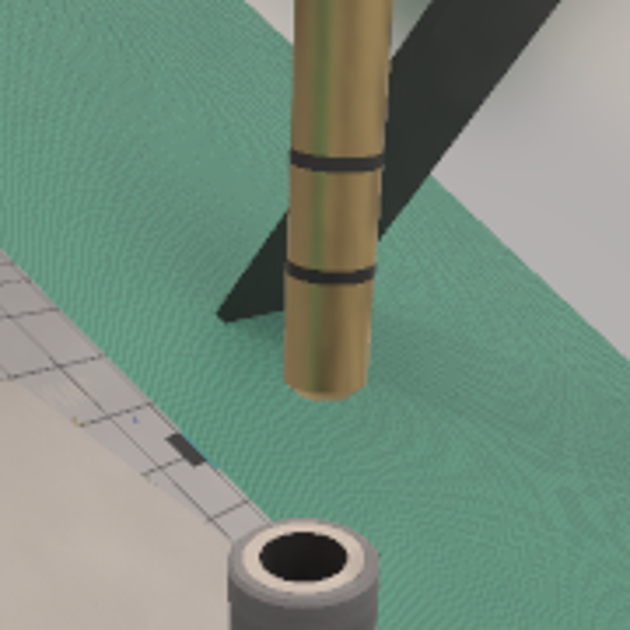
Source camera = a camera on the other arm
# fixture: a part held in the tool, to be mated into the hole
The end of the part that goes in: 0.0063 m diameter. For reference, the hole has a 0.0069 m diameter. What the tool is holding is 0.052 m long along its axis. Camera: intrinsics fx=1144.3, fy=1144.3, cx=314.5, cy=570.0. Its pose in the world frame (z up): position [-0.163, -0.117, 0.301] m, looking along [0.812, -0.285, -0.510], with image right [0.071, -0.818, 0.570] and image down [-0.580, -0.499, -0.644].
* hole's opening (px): (303, 557)
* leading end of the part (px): (324, 390)
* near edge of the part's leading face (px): (324, 401)
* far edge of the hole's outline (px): (304, 532)
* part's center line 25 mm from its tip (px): (343, 25)
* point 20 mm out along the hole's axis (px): (305, 310)
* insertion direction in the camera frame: [-0.01, 0.81, 0.58]
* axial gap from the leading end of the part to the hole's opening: 11.1 mm
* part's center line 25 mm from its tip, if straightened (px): (331, 29)
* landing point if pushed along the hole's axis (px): (322, 514)
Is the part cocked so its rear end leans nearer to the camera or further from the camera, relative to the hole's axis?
further
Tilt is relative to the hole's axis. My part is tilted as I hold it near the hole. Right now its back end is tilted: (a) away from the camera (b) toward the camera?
a
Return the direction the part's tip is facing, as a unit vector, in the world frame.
[-0.08, -0.54, -0.84]
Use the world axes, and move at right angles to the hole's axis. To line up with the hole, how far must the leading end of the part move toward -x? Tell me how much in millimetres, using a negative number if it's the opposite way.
+6.2
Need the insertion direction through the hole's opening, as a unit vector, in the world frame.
[0.00, -0.56, -0.83]
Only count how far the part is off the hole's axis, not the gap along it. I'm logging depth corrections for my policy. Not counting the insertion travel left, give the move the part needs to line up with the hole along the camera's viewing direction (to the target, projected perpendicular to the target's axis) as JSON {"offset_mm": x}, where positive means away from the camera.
{"offset_mm": -6.1}
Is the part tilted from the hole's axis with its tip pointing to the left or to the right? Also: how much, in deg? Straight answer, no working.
left, 2°
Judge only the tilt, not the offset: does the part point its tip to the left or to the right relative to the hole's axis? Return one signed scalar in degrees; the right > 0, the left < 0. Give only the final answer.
-2
